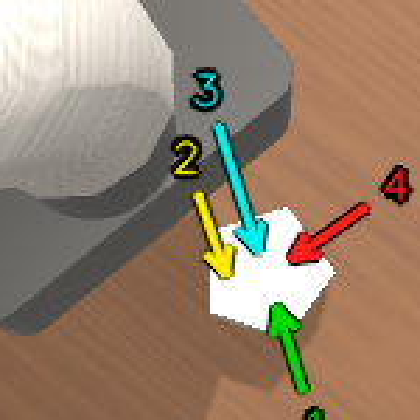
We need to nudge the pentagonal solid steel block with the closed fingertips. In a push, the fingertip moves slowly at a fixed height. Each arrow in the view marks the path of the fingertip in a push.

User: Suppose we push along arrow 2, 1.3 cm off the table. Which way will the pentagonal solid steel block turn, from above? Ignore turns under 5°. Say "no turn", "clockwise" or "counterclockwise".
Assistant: counterclockwise
